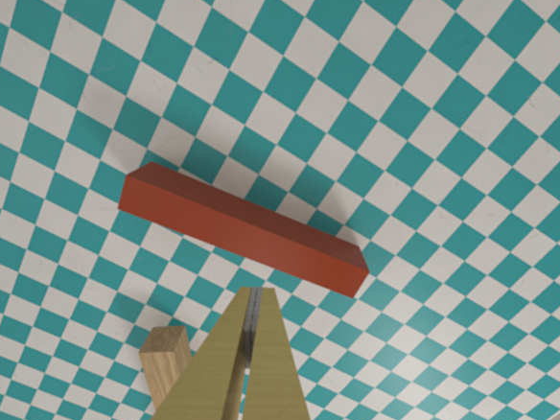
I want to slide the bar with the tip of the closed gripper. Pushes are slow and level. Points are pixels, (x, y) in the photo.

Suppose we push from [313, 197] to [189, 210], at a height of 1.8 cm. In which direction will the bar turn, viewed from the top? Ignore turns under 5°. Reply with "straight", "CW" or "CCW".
CCW

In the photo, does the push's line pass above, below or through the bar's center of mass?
Above it

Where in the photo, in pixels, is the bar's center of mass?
[251, 229]

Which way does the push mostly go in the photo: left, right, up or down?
left
